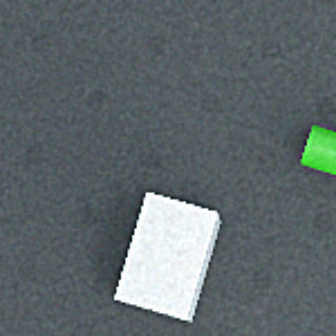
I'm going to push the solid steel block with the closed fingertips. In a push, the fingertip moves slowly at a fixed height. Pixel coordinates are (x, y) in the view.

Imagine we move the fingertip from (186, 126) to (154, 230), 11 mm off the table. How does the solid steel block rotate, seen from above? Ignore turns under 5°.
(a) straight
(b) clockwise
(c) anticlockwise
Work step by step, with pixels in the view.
In the view, it goes mostly down.
The center of mass is at (169, 259).
The push's line passes left of the center of mass.
Pushing down, left of the center of mass, turns it counterclockwise.
Answer: c
